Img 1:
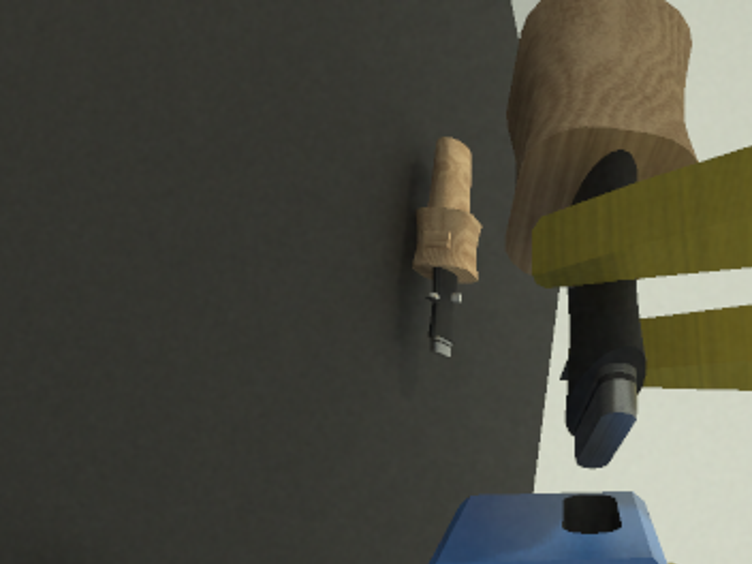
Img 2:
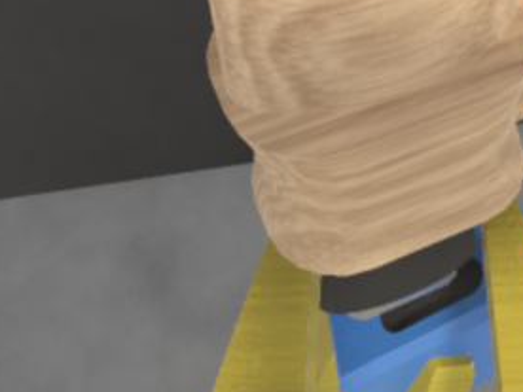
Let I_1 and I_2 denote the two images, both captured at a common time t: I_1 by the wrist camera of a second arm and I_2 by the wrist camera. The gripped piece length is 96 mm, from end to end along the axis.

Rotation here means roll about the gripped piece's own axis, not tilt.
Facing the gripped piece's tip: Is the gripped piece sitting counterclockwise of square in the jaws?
no
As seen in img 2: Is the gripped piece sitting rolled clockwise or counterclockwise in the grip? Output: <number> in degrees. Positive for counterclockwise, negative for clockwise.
+23
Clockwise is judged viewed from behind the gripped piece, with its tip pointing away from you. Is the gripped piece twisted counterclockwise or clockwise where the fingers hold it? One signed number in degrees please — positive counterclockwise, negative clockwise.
+23
